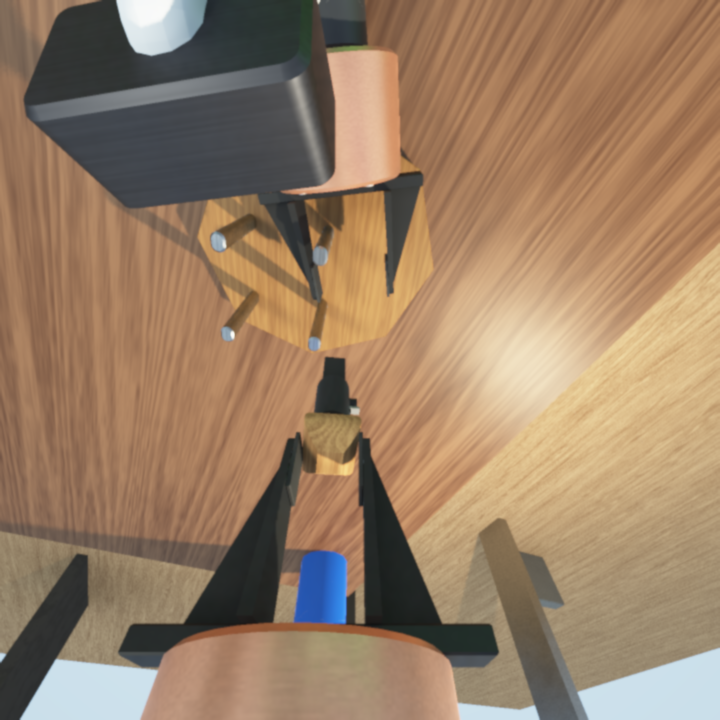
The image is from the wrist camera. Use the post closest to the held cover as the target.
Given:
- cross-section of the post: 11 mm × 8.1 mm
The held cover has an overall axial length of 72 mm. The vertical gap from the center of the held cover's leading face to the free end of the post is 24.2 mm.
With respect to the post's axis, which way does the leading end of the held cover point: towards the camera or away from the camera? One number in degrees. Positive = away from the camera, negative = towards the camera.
+2
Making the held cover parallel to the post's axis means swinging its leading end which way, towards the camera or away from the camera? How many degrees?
Towards, 2 degrees
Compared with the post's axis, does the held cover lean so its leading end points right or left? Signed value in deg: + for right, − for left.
-1
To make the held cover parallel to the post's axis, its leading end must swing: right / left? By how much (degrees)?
Right, 1 degree
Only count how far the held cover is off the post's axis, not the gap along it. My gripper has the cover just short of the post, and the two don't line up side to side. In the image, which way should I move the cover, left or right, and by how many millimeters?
Left, 14.6 mm
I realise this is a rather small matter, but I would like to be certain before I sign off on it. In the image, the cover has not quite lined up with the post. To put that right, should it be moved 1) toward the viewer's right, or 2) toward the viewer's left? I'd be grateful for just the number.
2
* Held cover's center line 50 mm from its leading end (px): (331, 426)
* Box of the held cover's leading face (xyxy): [322, 356, 345, 379]
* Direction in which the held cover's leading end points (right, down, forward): [-0.04, -0.52, 0.86]
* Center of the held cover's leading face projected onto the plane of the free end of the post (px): (336, 347)
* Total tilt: 3 degrees
